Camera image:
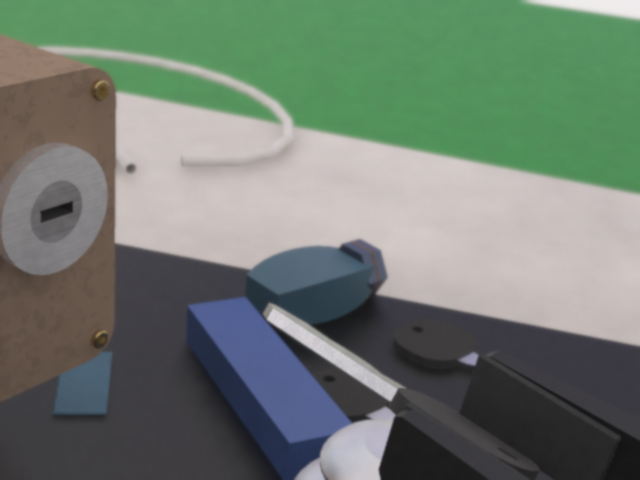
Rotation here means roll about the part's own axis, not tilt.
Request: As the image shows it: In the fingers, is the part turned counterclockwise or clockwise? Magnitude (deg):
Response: clockwise, 31°
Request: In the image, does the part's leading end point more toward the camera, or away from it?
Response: away
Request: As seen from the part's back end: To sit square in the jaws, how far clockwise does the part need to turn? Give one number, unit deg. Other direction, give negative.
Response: -31
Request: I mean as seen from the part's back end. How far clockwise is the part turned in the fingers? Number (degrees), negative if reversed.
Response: 31
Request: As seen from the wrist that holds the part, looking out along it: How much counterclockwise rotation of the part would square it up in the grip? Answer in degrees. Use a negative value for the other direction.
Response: 31
